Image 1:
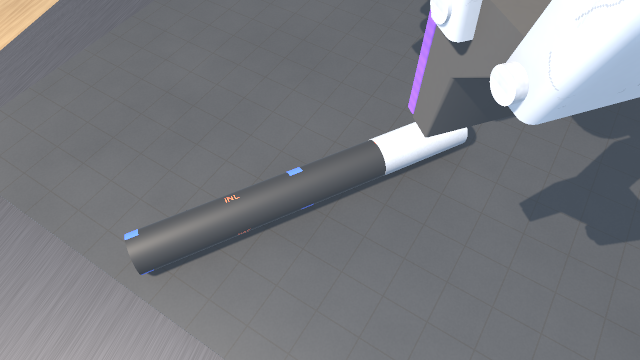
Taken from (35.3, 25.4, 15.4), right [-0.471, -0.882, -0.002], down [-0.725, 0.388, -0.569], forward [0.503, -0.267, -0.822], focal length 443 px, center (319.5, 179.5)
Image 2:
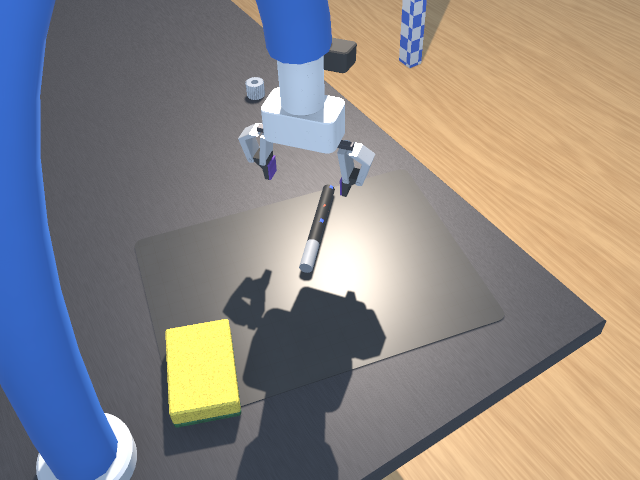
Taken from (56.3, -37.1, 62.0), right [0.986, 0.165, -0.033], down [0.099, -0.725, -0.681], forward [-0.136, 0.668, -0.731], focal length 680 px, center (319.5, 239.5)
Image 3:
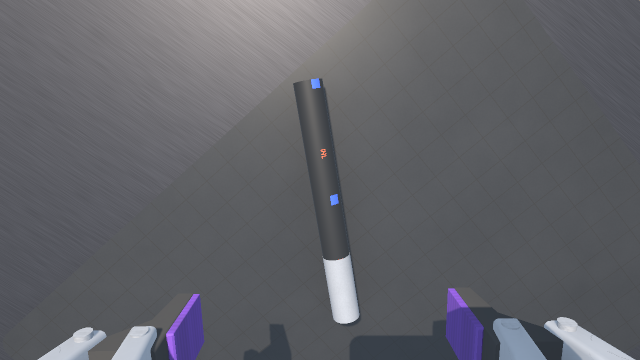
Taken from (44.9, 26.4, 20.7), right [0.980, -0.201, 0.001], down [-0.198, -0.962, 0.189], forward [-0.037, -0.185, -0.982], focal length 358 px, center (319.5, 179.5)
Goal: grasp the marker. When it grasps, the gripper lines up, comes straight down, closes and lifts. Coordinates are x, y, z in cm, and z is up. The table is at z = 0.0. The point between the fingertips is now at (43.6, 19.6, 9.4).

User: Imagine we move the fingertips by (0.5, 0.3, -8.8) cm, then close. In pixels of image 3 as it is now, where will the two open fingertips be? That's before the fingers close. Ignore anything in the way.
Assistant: (257, 226) and (401, 223)

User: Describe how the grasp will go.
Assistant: It's held firmly, and lifts cleanly.

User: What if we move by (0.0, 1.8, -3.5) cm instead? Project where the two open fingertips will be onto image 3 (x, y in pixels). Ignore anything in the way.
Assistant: (217, 234) and (412, 230)

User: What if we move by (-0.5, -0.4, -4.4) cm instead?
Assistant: (224, 274) and (404, 270)

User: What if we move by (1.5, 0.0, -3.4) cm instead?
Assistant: (261, 267) and (454, 262)
